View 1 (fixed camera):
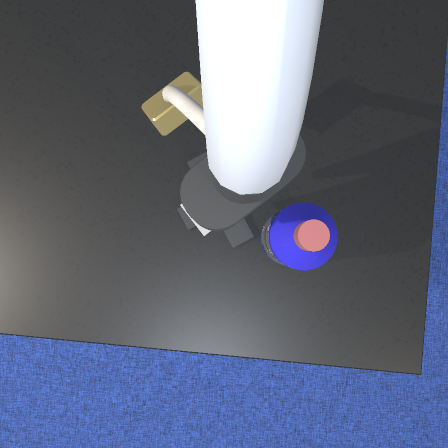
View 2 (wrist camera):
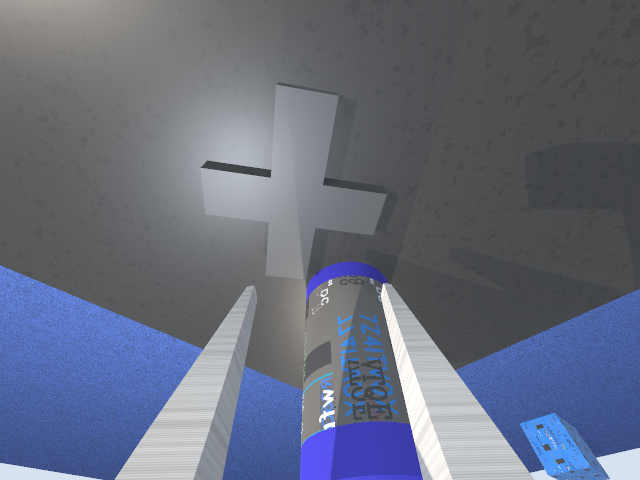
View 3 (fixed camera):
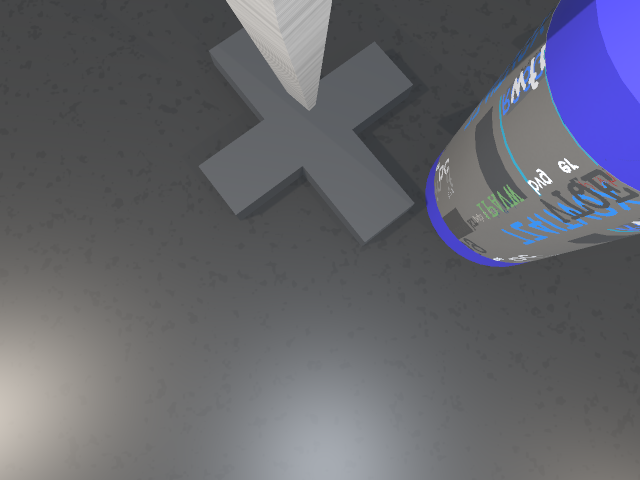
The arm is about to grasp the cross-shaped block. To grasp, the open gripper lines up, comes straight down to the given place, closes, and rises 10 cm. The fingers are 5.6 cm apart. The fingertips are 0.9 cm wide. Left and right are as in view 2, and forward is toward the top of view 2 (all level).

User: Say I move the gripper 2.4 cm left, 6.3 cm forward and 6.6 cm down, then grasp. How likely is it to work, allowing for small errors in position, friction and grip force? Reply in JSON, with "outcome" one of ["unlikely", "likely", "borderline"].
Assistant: {"outcome": "unlikely"}

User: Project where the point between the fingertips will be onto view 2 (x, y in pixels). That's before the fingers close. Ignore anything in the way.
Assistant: (270, 107)
